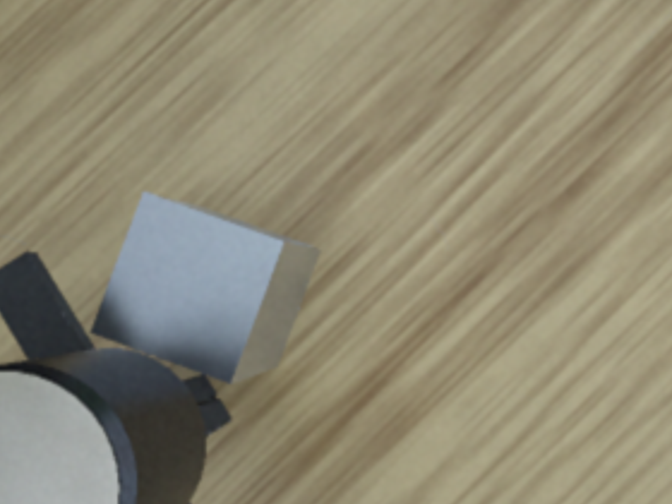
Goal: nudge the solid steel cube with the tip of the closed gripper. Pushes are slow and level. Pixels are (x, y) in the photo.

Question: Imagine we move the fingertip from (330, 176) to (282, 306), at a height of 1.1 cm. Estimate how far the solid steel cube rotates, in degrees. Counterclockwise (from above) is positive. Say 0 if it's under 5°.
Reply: -45
